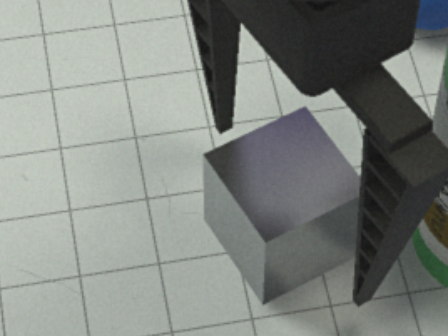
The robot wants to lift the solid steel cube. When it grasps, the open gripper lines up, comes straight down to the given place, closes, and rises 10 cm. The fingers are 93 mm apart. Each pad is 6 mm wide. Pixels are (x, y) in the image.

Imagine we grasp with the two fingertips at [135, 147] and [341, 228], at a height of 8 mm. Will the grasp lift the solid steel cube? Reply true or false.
false
